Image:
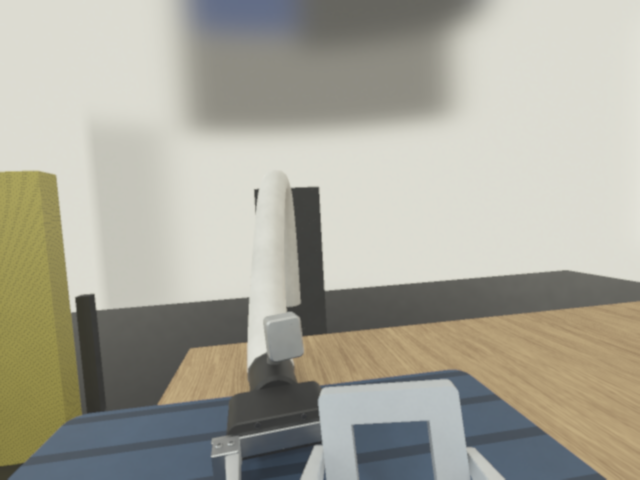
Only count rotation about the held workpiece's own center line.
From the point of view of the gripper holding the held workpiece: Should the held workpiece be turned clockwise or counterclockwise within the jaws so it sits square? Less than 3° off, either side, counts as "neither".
clockwise
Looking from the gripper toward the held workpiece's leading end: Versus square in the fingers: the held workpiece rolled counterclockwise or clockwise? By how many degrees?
counterclockwise, 4°
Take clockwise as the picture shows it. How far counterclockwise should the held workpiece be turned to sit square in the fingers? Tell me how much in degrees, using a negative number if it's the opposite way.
-4
